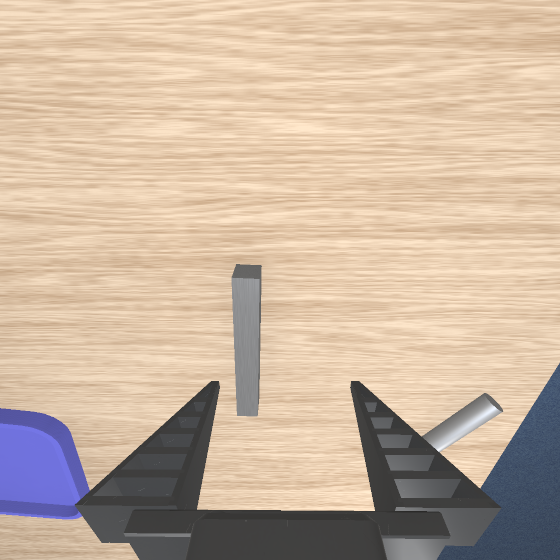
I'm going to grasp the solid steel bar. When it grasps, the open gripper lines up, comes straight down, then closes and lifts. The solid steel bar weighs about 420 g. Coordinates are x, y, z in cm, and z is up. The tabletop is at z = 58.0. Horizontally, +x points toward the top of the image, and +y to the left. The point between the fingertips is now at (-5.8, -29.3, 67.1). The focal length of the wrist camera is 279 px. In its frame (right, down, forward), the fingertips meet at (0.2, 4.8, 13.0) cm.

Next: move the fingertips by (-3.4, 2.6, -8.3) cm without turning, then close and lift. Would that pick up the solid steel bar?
Yes

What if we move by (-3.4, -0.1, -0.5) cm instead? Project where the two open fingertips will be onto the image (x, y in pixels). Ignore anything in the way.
(229, 421) and (342, 421)

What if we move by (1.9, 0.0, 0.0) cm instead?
(215, 354) and (356, 353)
